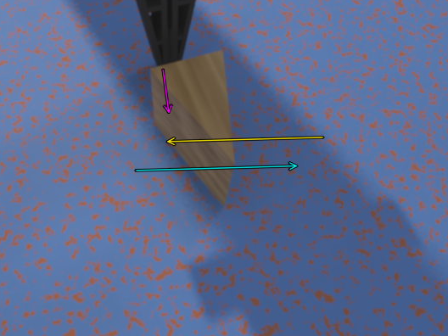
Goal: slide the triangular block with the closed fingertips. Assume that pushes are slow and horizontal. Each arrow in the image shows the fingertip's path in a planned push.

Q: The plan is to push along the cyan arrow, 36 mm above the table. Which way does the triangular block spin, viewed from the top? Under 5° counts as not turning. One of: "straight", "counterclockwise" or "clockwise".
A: counterclockwise
